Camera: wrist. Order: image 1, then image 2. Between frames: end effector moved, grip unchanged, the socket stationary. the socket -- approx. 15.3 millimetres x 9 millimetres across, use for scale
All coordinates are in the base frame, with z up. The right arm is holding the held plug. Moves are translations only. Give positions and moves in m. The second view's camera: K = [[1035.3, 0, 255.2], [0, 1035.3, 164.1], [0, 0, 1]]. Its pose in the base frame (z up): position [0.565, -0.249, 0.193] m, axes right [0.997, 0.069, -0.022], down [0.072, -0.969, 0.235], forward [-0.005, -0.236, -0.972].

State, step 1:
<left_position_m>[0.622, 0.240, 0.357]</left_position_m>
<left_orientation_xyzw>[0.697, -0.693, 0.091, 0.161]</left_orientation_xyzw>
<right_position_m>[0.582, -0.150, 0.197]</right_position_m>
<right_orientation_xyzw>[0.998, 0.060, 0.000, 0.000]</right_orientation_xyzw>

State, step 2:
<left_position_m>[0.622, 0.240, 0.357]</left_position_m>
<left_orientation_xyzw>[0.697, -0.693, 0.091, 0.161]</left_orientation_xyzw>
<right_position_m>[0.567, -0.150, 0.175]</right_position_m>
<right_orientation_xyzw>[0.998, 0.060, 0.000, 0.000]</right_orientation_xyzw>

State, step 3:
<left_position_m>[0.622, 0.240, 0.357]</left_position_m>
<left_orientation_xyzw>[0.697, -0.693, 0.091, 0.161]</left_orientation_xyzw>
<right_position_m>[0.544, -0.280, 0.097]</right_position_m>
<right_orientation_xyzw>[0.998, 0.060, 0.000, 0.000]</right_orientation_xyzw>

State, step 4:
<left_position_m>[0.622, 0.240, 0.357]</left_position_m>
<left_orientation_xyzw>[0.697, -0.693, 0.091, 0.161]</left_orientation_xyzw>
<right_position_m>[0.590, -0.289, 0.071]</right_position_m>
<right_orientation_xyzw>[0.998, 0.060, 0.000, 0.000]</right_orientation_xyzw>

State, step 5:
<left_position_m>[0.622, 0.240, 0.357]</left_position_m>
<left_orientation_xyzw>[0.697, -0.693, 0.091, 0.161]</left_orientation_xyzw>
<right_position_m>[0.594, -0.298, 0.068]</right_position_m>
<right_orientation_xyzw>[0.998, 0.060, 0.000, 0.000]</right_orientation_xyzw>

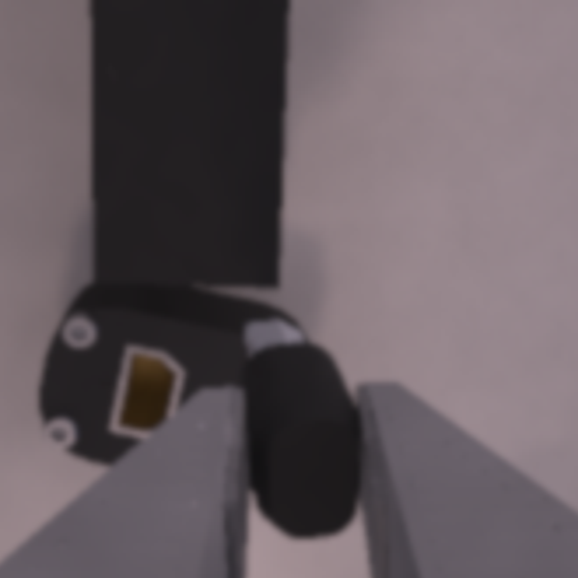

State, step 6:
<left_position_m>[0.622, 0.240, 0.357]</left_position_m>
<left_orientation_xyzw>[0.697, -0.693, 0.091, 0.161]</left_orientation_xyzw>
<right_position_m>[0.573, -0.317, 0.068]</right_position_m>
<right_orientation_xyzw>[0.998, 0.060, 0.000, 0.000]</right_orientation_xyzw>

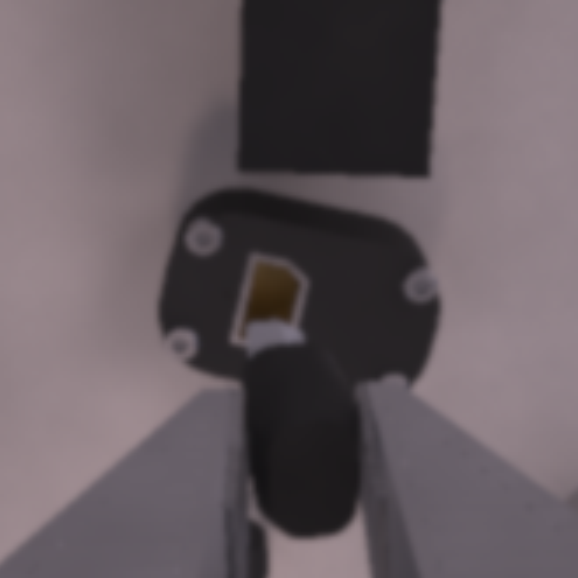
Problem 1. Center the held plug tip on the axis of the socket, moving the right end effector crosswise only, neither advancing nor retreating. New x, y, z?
[0.572, -0.317, 0.068]

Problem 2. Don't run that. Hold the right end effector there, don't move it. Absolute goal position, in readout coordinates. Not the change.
[0.573, -0.317, 0.068]

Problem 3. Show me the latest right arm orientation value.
[0.998, 0.060, 0.000, 0.000]
